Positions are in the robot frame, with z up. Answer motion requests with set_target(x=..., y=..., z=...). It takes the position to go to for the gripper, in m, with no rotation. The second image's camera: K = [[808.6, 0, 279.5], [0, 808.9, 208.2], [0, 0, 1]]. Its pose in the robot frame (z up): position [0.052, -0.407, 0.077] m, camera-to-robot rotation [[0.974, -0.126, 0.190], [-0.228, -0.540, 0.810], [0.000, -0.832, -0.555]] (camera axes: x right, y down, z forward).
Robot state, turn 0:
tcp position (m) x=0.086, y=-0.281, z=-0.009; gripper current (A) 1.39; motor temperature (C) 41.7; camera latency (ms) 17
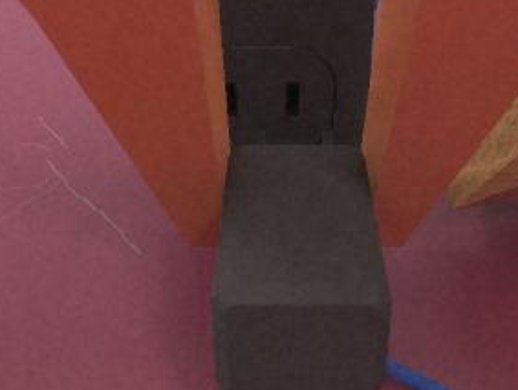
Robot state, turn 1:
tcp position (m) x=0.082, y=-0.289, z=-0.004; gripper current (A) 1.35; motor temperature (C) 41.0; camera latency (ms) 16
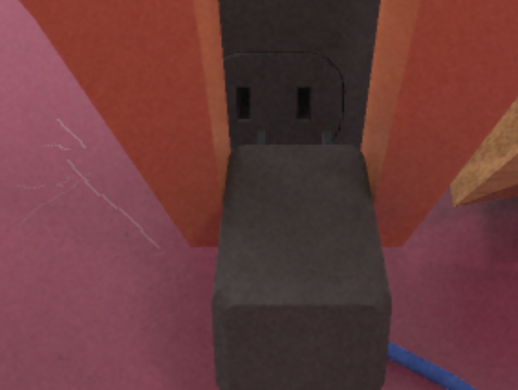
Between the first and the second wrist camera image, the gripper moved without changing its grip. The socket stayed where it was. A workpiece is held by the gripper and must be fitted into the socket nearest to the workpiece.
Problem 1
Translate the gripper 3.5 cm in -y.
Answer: set_target(x=0.082, y=-0.324, z=-0.004)
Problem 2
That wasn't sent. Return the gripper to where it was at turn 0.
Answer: set_target(x=0.086, y=-0.281, z=-0.009)
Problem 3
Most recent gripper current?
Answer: 1.35 A
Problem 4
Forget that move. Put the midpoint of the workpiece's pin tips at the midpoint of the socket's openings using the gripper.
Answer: set_target(x=0.082, y=-0.271, z=-0.004)
